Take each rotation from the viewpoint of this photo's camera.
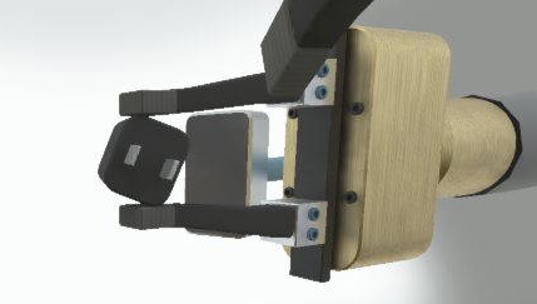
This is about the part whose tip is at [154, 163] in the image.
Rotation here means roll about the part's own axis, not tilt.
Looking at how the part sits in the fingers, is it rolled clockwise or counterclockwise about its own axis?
clockwise

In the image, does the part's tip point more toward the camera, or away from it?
toward
